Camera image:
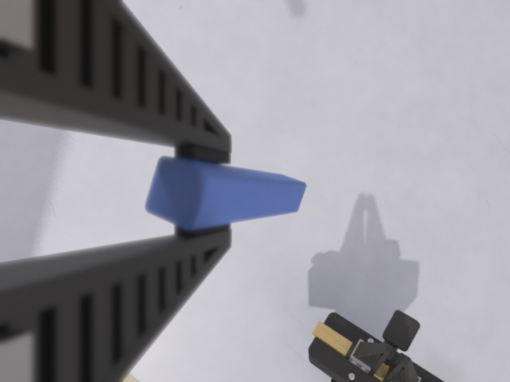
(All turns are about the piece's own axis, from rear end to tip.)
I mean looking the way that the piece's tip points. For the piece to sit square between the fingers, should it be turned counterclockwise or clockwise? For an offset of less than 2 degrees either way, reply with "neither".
counterclockwise
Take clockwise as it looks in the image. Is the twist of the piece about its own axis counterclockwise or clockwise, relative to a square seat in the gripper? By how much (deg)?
20 degrees clockwise
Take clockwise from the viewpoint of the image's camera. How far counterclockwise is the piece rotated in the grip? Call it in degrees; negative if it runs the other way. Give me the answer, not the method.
-20
